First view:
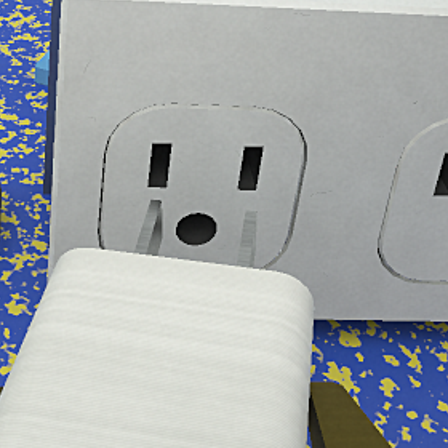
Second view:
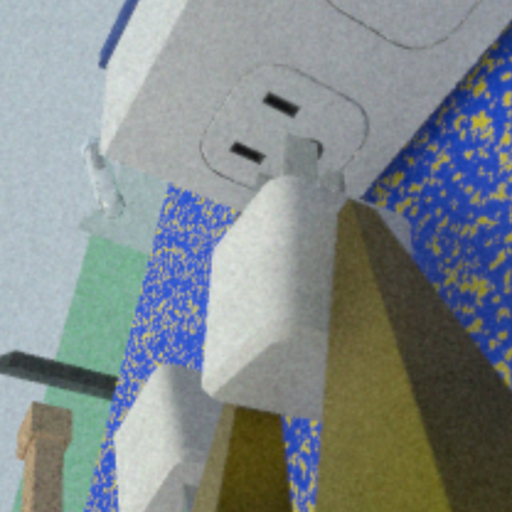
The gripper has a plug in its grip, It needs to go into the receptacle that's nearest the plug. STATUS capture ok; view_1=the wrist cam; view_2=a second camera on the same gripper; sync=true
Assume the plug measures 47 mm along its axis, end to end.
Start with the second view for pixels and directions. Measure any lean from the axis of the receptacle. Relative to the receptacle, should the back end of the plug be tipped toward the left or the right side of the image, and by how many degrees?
Toward the right side, 10 degrees
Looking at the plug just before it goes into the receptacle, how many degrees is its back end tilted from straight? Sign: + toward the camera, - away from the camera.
-11°
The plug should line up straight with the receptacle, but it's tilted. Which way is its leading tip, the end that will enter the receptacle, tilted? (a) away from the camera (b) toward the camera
b
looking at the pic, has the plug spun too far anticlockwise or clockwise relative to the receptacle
anticlockwise
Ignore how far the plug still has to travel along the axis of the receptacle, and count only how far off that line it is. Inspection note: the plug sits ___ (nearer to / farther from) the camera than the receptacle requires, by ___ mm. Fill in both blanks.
Farther from, 3.0 mm
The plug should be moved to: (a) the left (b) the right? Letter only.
a
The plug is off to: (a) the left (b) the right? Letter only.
b
